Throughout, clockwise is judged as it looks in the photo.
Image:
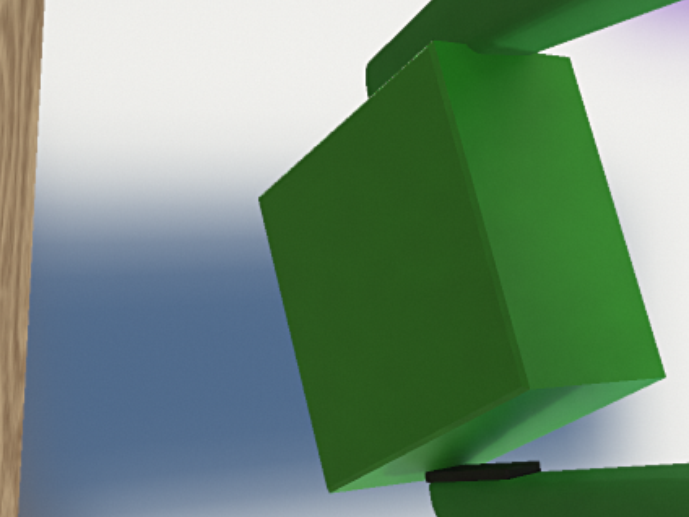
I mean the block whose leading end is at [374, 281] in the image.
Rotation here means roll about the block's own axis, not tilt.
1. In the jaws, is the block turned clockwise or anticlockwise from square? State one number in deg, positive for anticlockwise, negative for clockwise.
+14
